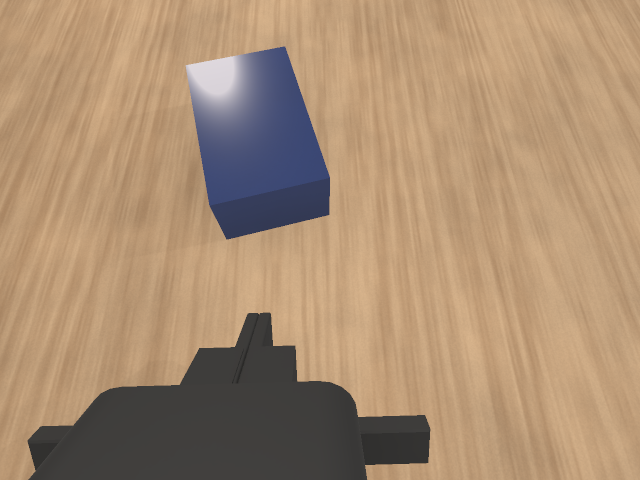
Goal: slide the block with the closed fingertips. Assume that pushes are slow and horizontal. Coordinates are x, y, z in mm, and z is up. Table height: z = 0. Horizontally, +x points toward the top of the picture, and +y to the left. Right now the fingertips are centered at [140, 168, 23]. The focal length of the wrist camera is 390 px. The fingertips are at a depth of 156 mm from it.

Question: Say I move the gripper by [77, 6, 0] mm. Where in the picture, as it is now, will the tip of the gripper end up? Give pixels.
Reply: [259, 178]

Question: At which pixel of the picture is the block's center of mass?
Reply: [256, 139]

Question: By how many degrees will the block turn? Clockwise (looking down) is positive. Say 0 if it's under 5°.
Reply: 0
